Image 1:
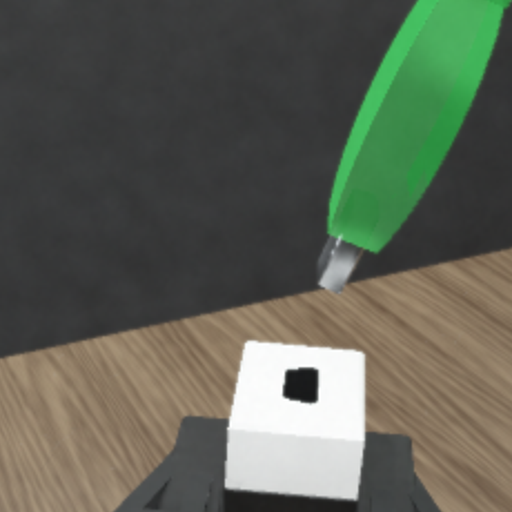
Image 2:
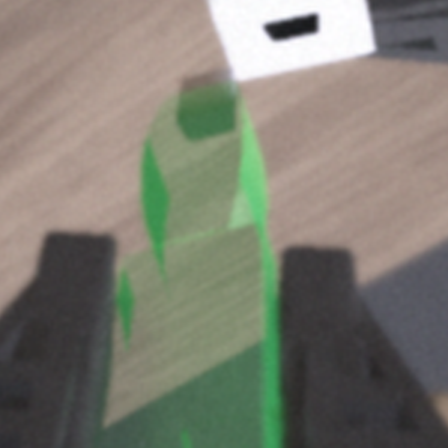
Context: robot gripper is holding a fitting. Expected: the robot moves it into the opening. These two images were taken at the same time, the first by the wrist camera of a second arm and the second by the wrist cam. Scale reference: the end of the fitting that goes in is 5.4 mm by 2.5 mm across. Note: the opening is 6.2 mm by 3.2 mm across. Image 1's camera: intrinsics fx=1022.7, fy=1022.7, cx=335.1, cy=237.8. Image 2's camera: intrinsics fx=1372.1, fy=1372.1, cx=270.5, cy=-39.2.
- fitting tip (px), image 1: (328, 277)
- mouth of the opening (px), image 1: (301, 384)
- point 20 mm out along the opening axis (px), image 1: (320, 175)
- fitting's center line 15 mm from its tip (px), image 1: (396, 139)
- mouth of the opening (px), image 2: (293, 28)
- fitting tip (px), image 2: (211, 82)
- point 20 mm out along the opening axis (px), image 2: (308, 182)
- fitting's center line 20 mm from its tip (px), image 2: (203, 193)
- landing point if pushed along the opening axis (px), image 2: (209, 33)
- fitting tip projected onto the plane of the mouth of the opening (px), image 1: (322, 341)
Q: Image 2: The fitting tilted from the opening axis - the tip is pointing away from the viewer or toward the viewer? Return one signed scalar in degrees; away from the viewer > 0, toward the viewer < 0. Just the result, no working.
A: 18
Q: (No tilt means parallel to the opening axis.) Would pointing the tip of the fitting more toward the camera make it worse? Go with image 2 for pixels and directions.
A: No
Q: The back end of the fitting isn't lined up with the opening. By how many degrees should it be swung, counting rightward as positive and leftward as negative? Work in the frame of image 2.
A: +2°
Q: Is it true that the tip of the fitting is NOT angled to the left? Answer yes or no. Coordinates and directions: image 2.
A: yes
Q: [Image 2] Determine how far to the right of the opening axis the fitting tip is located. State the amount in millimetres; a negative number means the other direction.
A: -8.3
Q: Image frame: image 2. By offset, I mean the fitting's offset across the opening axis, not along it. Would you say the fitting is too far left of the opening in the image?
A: Yes
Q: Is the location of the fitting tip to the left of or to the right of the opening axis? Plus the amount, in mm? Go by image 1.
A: 1.5 mm right
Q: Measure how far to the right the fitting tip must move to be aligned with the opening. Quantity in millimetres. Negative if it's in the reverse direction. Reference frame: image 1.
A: -1.5
